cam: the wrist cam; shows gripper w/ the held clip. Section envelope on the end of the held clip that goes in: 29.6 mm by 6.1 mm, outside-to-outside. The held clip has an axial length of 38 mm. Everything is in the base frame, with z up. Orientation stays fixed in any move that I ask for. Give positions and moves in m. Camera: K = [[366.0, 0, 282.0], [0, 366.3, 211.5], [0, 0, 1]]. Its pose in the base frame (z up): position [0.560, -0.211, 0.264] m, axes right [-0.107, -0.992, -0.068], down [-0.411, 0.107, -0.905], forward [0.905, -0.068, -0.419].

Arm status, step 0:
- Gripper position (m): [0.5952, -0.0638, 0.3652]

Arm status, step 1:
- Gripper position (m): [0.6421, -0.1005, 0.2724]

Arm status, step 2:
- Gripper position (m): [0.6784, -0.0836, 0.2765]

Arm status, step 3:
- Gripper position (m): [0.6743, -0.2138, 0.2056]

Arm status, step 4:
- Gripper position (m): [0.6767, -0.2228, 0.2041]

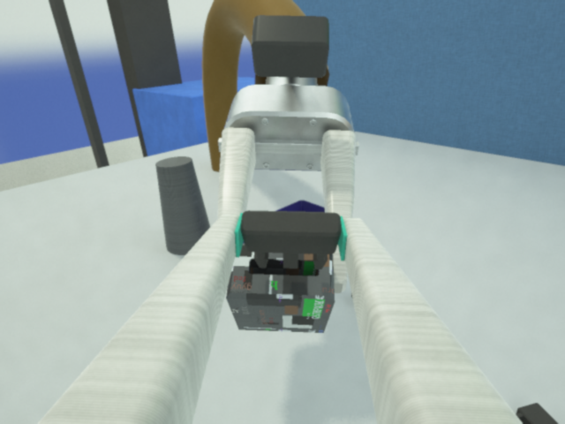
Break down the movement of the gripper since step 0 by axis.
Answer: [0.0815, -0.1590, -0.1611]
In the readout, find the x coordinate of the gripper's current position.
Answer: 0.6767 m
